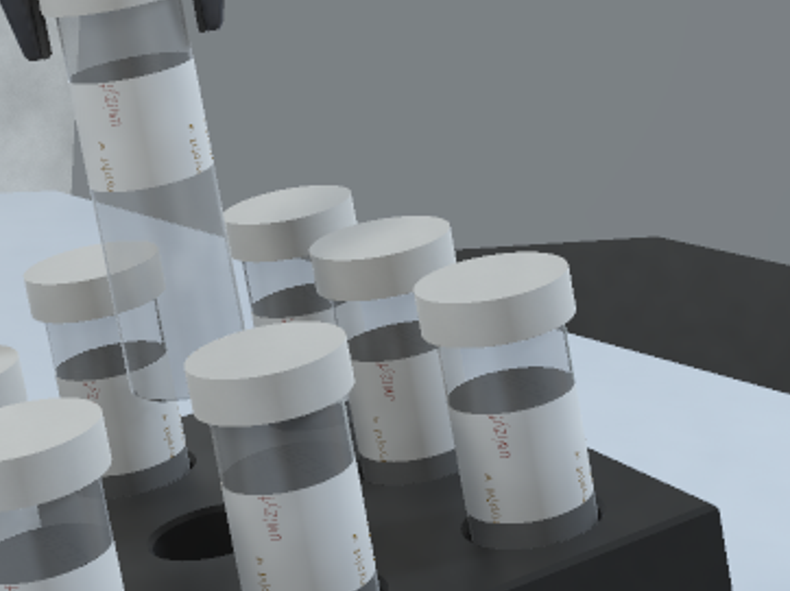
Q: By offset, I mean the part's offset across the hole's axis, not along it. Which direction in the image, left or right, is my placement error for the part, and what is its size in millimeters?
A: Right, 1.3 mm
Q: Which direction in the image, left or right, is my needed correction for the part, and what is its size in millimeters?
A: Left, 1.3 mm
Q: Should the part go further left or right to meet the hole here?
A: left
